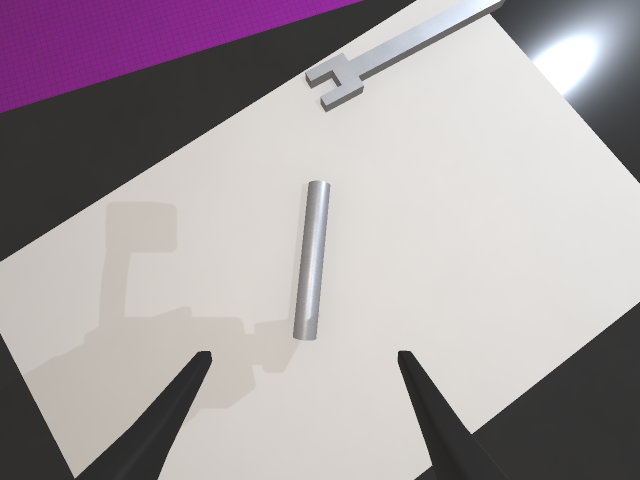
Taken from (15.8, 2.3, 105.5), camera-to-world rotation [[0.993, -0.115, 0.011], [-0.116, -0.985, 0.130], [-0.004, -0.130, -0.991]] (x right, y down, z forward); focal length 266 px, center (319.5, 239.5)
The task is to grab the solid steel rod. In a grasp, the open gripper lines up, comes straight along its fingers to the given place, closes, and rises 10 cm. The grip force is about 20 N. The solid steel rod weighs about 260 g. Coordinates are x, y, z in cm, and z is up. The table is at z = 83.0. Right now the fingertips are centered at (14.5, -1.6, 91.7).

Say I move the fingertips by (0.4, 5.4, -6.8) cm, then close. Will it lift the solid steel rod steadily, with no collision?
No.
